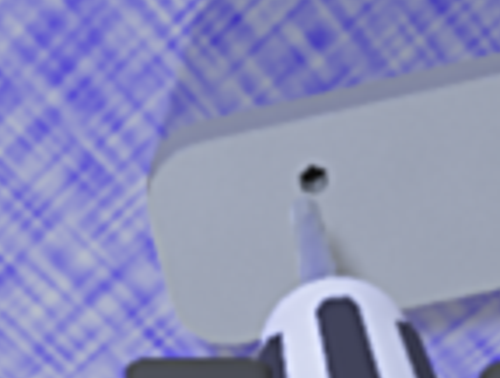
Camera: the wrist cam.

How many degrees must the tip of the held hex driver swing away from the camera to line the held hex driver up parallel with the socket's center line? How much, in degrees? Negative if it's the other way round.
-6
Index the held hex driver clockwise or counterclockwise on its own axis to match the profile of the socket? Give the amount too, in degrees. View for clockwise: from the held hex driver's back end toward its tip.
Unclear from this view: somewhere between 4° clockwise and 25° counterclockwise. A closer look or another angle would help.
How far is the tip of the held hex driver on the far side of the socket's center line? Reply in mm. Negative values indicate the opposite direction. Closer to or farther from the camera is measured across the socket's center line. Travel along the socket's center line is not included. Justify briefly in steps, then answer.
Tip at [304, 209], socket at [314, 180]
Gap along the axis ≈ 8.7 mm
Pushed straight in, it lands at [298, 186]
Its miss has a component of 0.7 px away from the camera
Scale that way ≈ 7.41 px/mm
Offset = 0.7 / 7.41 = 0.1 mm
=> +0.1
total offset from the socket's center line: 2.2 mm
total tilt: 6°
